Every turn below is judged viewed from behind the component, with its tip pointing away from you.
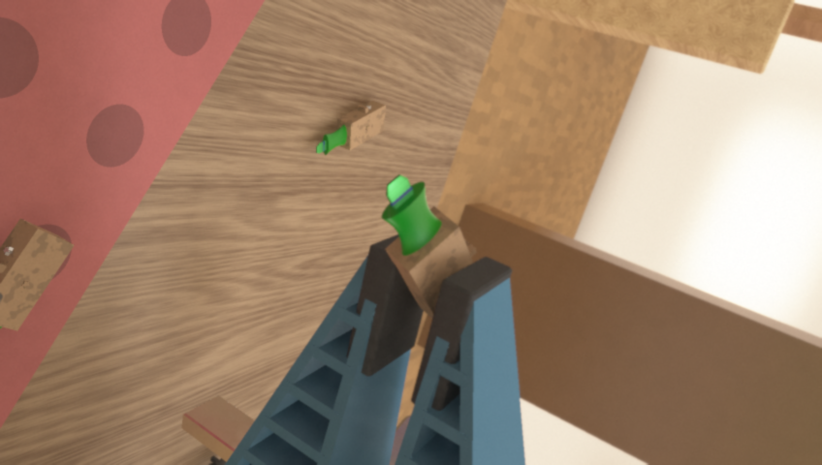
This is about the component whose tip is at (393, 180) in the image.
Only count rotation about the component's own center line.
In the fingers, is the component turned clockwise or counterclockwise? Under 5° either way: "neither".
counterclockwise
